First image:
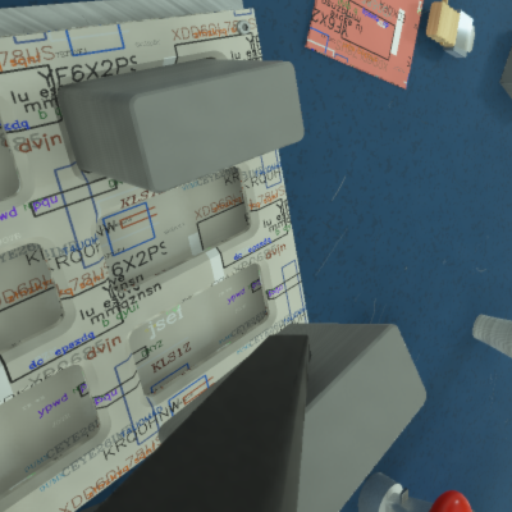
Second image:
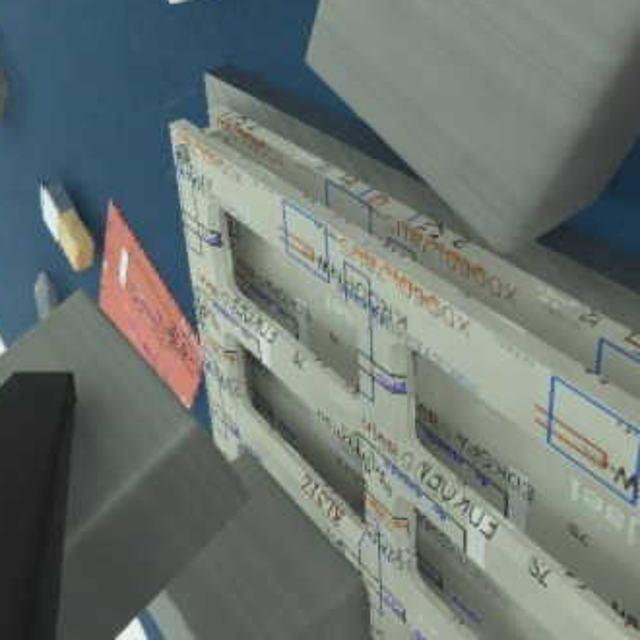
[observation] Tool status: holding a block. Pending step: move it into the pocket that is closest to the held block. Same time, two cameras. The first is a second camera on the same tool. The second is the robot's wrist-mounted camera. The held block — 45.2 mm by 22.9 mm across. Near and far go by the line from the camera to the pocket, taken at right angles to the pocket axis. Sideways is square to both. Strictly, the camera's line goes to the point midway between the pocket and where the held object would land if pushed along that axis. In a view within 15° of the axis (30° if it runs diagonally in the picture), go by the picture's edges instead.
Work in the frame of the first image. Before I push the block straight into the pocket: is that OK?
Not yet. Swing the block's tail end 10.3 deg down in the image and 16.3 deg farther from the camera, pivoting on its leading end. Roll it 3.2 deg clockwise, as seen from its tail end. Move the block 0.0123 m up in the image. Then push it straight in.
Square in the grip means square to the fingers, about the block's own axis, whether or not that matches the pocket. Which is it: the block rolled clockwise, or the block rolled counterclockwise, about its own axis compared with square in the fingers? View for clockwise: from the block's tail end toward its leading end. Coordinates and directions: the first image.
counterclockwise
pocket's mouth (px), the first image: [210, 326]
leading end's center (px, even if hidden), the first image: [248, 404]
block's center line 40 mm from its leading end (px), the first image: [339, 422]
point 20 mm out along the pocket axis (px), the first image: [248, 347]
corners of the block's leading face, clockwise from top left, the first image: [157, 430], [292, 322], [320, 383], [195, 504]
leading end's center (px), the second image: [160, 382]
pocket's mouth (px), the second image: [276, 300]
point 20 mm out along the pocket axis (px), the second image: [195, 345]
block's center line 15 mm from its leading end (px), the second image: [91, 445]
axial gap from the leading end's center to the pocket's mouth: 0.0327 m
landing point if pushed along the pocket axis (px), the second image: [306, 300]
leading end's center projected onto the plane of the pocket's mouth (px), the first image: [185, 362]
